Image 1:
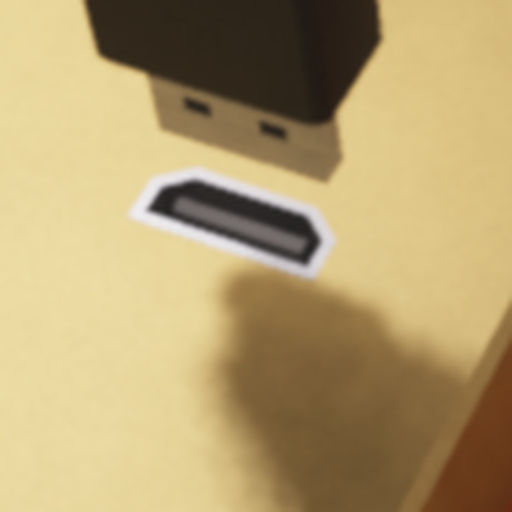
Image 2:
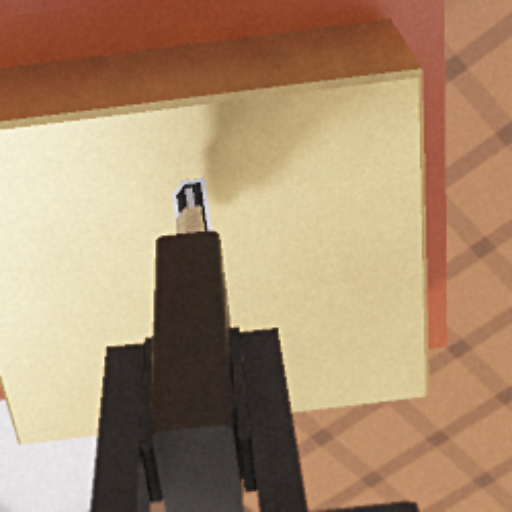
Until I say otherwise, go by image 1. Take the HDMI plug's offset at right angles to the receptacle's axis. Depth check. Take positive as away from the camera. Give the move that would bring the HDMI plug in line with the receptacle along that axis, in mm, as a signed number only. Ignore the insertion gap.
+1.6
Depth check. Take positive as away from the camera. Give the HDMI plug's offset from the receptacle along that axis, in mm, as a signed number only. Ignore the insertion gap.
-1.6
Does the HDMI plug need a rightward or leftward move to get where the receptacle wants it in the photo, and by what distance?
Leftward, 2.3 mm
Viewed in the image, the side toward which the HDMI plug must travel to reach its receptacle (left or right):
Left
